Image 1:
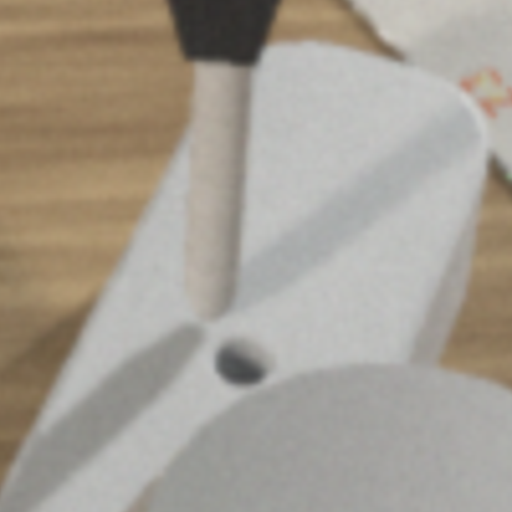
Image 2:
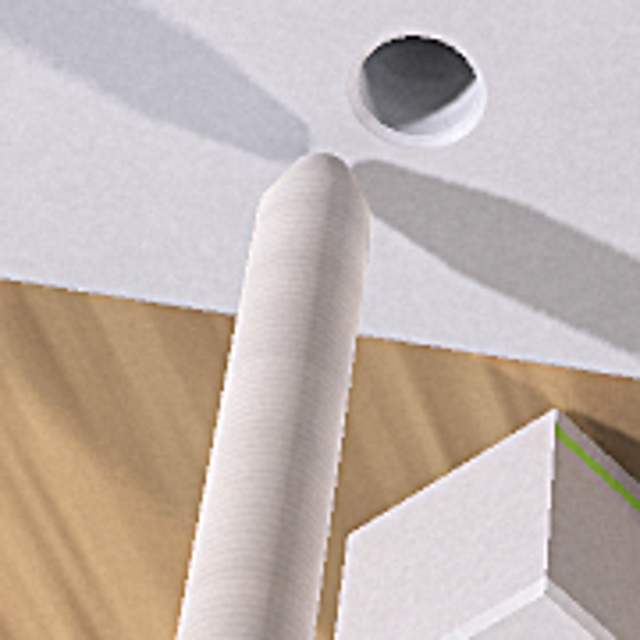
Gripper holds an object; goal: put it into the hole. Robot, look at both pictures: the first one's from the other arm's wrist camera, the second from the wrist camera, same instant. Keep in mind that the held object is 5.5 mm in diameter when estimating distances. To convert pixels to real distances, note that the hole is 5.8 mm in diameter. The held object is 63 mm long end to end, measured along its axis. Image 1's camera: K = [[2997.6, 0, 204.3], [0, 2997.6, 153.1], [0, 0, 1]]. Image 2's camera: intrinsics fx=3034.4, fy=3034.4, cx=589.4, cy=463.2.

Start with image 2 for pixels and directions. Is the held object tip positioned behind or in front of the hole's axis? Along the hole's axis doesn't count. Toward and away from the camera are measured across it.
Behind

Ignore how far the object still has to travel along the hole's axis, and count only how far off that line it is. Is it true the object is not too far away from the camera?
No

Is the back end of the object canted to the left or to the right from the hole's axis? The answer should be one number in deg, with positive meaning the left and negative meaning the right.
0
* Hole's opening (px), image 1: [242, 360]
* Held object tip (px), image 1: [209, 309]
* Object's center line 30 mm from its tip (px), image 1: [222, 99]
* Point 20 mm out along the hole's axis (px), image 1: [254, 226]
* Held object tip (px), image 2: [321, 178]
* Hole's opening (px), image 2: [417, 92]
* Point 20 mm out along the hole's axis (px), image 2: [382, 359]
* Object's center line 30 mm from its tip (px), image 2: [249, 614]
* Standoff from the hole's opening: 1.3 mm
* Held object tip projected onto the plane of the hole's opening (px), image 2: [324, 161]
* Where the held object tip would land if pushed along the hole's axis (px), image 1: [209, 318]
